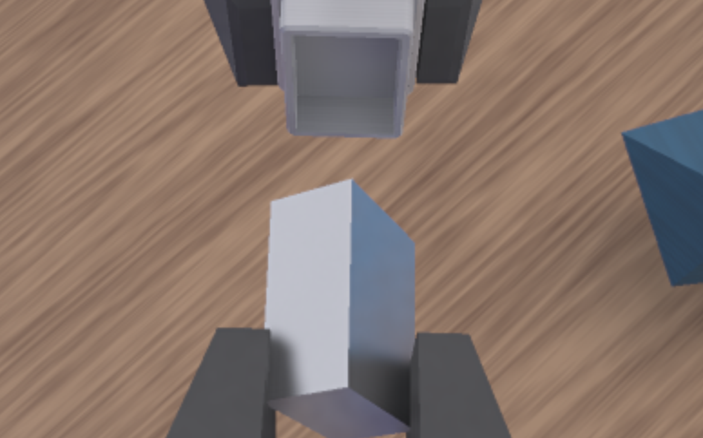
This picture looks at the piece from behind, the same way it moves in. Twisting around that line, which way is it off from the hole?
Counterclockwise.
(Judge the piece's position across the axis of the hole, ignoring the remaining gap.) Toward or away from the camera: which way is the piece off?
Away from the camera
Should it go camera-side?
Yes.
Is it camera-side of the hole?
No.
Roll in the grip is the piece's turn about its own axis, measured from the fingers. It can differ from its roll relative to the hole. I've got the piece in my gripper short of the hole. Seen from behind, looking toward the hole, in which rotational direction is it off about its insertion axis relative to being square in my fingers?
Counter-clockwise
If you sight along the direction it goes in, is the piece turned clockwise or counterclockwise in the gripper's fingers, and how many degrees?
Counterclockwise, 30 degrees
